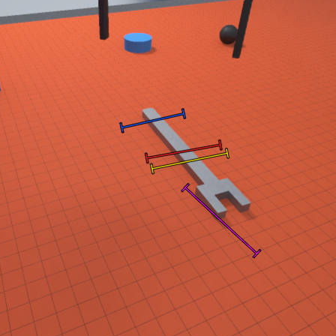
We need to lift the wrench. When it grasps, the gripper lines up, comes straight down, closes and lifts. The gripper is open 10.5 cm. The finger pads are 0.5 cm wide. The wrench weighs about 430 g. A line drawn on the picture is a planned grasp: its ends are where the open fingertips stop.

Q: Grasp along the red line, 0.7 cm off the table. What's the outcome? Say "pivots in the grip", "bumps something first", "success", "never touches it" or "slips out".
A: success
